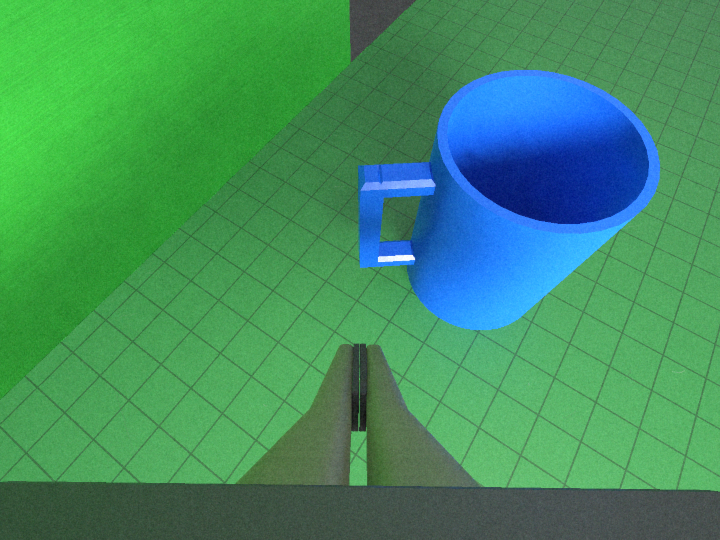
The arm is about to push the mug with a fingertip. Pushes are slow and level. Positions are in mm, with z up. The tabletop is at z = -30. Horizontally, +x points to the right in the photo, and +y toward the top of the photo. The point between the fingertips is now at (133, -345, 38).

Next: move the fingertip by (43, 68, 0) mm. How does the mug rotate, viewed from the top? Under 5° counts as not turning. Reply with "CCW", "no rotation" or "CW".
CW

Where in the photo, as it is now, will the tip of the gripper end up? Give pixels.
(463, 196)

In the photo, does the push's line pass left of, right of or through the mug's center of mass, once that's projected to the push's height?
Left of it

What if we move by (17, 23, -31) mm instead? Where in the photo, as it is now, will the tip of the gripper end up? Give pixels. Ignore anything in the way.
(399, 324)

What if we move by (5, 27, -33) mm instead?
(369, 317)

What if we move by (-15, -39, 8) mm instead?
(303, 497)

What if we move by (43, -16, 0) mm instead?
(494, 411)

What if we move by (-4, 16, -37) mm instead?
(350, 343)

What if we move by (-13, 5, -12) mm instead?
(323, 355)

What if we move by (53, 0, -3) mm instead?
(513, 362)

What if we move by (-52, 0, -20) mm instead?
(224, 372)
